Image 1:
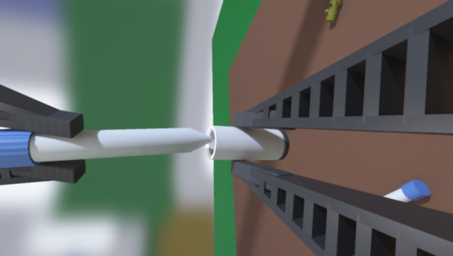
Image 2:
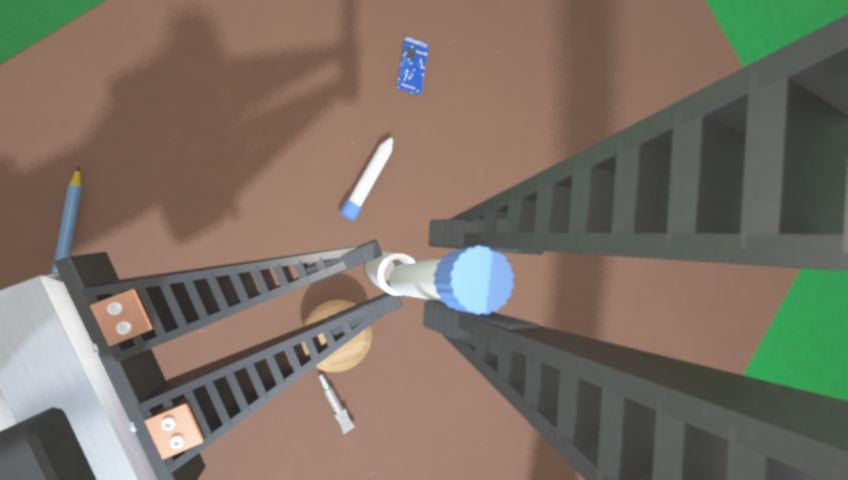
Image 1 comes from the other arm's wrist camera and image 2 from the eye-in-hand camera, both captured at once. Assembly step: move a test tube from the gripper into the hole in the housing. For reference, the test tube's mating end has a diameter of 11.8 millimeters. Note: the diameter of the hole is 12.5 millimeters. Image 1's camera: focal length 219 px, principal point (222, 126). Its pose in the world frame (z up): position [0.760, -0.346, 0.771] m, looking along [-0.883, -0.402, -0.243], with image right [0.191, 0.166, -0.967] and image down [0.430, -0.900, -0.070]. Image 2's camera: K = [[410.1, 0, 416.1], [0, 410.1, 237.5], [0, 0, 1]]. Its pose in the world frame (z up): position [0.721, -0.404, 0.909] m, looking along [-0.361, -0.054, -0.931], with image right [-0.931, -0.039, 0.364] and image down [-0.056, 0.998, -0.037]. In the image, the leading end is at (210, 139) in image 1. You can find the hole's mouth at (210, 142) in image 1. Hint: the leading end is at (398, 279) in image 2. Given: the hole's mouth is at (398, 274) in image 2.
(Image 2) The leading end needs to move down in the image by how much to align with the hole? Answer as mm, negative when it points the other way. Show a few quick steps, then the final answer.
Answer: Leading end at (398, 279), hole at (398, 274)
Gap along the axis ≈ 0.3 mm
Pushed straight in, it lands at (398, 279)
Its miss has a component of 4.8 px down in the image
Scale that way ≈ 2.45 px/mm
Offset = 4.8 / 2.45 = 2.0 mm
Answer: -2.0
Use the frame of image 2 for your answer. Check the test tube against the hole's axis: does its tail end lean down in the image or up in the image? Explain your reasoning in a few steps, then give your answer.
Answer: Leading end at (398, 279)
50 mm back along its center line: (436, 279)
If it were straight, that would be at (436, 294)
The difference has a component of 15.2 px up in the image
At about 3.45 px/mm, that's 15.2 / 3.45 = 4.4 mm
Its tail end leans asin(4.4 / 50) = 5° that way, so its leading end points down in the image
Answer: Up
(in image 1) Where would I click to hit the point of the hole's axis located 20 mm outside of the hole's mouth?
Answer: (169, 141)
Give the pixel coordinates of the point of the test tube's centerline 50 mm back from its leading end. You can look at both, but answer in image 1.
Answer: (95, 144)
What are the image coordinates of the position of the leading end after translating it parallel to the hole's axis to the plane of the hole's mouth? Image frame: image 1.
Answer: (211, 139)
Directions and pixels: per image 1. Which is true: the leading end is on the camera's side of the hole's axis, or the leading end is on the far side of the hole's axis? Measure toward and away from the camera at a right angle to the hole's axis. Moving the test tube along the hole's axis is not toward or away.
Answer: Camera's side
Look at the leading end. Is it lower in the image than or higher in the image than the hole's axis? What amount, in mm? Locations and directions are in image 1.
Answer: Higher, 1.6 mm
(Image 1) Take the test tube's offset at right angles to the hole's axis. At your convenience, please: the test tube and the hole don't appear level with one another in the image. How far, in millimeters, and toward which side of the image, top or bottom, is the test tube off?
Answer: Toward the top, 1.6 mm
